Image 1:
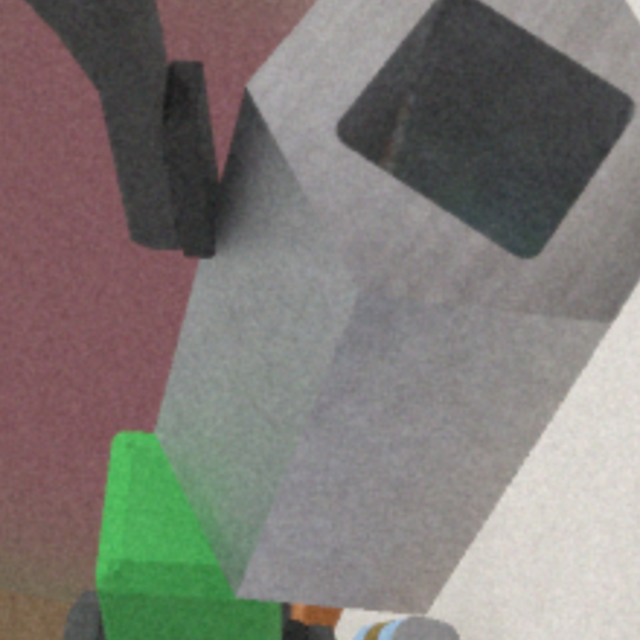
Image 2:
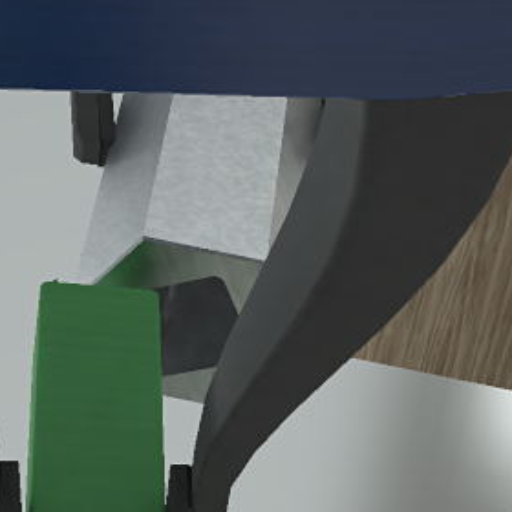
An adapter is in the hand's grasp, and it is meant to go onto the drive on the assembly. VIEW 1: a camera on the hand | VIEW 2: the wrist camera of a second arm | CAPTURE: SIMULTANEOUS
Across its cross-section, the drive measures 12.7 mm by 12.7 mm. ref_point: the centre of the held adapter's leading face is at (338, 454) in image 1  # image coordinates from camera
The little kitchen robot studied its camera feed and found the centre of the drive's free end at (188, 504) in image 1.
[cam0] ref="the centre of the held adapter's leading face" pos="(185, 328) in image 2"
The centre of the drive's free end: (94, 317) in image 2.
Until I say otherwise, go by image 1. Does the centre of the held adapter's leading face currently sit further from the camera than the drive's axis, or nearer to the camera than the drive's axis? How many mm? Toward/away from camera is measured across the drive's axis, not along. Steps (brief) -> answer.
Image 1: leading end at (338, 454), drive at (188, 504)
Image 2: leading end at (185, 328), drive at (94, 317)
Let g be the gap along the axis, d the offset away from image 1's camera, and s the offset to the right in image 1
s ≈ 11.1 mm
In image 1 it looks 2.4 mm out along the axis: 0.39 g + 0.92 d - 0.08 s = 2.4
In image 2 it looks -1.1 mm out along the axis: 0.69 g - 0.71 d - 0.14 s = -1.1
Solving: g = 3.0 mm, d = 2.3 mm
Answer: Further, 2.3 mm

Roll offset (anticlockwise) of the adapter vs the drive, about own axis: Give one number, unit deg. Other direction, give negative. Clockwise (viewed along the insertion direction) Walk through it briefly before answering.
Across its leading end, its midline runs from (206, 365) to (471, 543)
Matched to the drive, that would run from (178, 434) to (493, 472)
So it's rolled about 29° clockwise
Answer: -29

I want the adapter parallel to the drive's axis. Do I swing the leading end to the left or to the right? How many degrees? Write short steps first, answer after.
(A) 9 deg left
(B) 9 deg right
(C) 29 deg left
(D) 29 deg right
Leading end at (338, 454)
30 mm back along its center line: (423, 265)
If it were straight, that would be at (348, 256)
The difference has a component of 74.0 px to the right
At about 16.11 px/mm, that's 74.0 / 16.11 = 4.6 mm
Its tail end leans asin(4.6 / 30) = 9° that way, so its leading end points to the left
Answer: B

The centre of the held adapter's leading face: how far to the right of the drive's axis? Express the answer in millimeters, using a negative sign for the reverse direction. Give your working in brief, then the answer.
Leading end at (338, 454), drive at (188, 504)
Gap along the axis ≈ 3.0 mm
Pushed straight on, it lands at (337, 470)
Its miss has a component of 149.5 px to the right
Scale that way ≈ 13.51 px/mm
Offset = 149.5 / 13.51 = 11.1 mm
Answer: 11.1

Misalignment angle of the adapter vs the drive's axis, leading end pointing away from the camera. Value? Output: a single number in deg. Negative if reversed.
1
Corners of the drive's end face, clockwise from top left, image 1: (124, 435), (265, 443), (254, 576), (108, 568)
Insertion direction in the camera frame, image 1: [-0.06, 0.54, 0.84]
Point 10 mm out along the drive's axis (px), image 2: (95, 257)
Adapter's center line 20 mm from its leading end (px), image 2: (204, 218)
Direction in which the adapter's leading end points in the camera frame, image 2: [-0.16, 0.77, -0.62]
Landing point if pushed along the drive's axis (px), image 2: (186, 347)

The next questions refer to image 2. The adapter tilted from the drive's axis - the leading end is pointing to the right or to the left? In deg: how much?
Left, 9 deg

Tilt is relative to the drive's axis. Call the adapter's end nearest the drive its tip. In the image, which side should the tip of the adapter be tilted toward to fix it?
Right
